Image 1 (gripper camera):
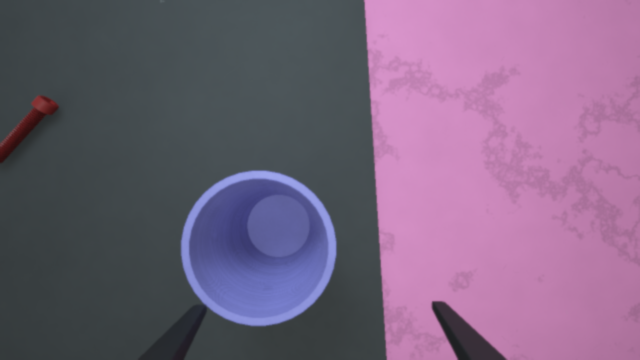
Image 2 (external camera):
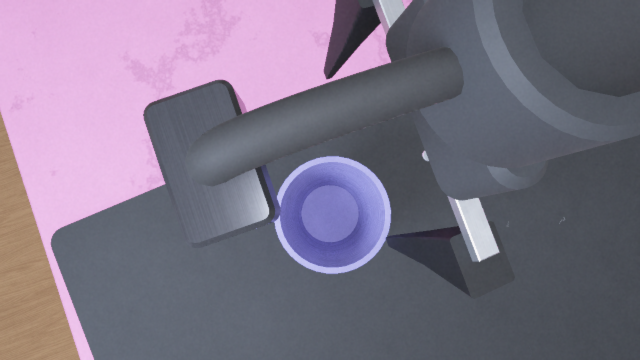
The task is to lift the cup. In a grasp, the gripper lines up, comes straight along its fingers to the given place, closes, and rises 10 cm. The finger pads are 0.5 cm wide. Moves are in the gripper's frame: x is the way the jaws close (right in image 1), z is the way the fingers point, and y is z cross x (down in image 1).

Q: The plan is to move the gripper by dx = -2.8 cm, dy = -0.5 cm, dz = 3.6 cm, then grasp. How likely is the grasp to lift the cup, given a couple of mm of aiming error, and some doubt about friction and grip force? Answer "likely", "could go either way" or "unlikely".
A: could go either way

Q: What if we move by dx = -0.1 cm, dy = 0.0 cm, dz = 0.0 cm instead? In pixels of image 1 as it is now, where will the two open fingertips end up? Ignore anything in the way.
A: [203, 307] and [428, 304]

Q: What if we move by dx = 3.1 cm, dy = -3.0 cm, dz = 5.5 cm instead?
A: [283, 205] and [451, 203]
